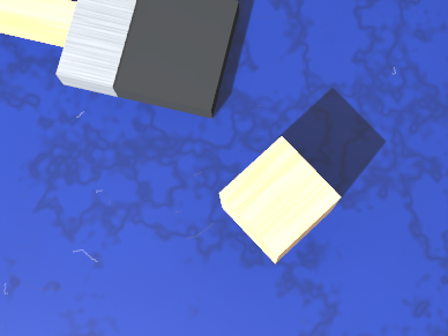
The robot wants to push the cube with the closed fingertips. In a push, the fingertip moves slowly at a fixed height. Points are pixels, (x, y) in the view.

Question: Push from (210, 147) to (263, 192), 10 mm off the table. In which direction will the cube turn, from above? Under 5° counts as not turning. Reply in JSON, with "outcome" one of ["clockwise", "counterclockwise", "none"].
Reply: {"outcome": "none"}
